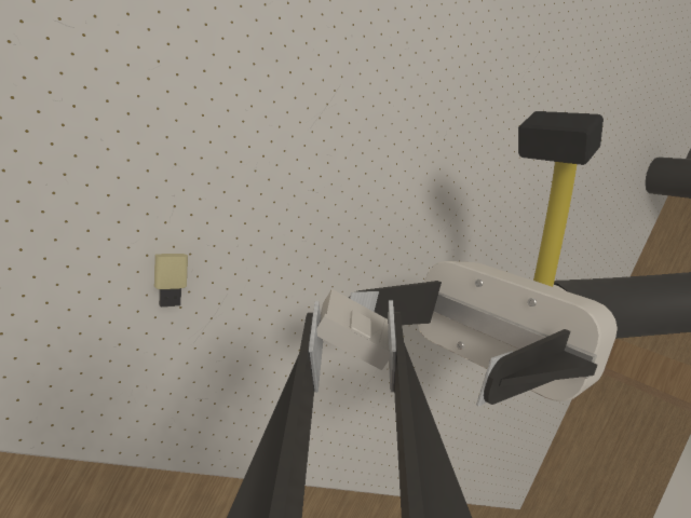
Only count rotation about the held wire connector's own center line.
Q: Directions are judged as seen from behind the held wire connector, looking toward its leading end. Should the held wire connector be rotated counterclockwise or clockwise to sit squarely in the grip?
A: Counterclockwise
